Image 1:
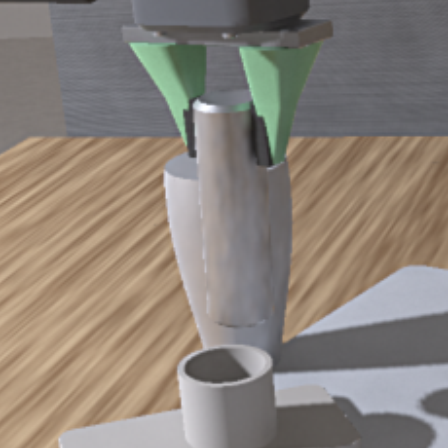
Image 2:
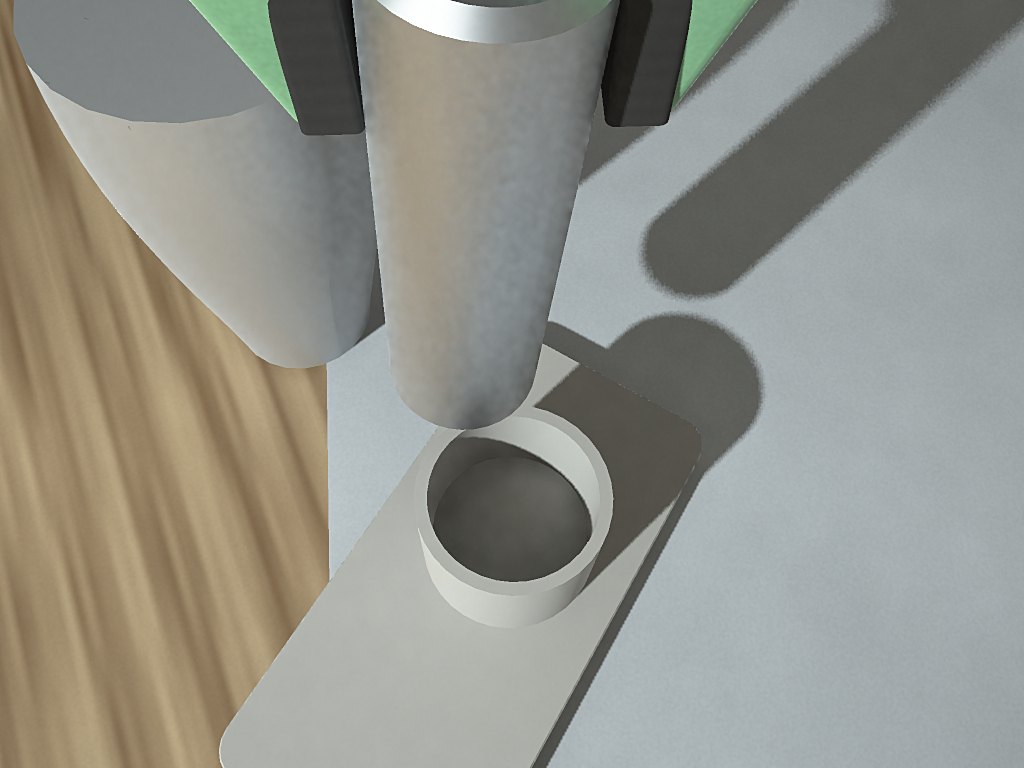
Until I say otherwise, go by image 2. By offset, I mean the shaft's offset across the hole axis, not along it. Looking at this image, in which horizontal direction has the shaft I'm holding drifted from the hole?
To the left.

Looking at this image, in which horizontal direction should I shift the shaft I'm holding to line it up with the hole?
To the right.

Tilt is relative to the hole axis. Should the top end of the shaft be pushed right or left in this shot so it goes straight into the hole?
Left.

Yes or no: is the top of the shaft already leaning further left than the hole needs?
no

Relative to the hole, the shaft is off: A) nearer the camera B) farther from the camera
B
